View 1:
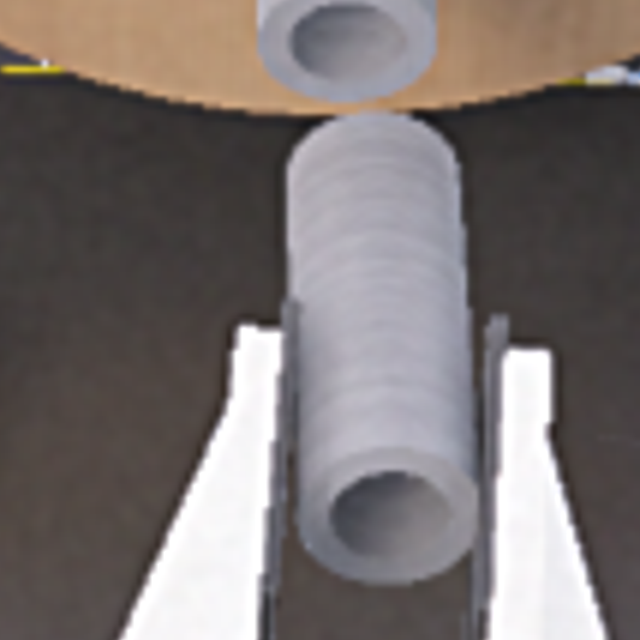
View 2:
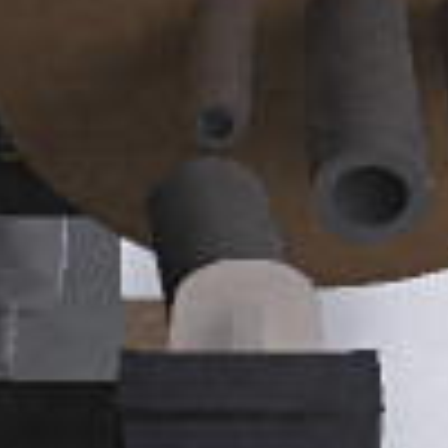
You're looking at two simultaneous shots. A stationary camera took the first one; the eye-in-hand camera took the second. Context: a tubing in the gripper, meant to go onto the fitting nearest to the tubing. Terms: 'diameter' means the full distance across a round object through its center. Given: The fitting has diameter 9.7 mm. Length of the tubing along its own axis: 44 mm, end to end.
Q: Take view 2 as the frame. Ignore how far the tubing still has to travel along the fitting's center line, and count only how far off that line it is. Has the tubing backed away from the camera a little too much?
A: Yes
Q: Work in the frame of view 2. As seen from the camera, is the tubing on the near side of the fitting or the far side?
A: far
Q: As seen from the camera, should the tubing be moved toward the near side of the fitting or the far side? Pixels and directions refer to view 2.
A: near
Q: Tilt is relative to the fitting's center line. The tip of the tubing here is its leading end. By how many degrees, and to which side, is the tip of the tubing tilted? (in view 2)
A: 11.2° to the left
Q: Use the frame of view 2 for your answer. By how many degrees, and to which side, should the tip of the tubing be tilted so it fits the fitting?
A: 11.2° to the right
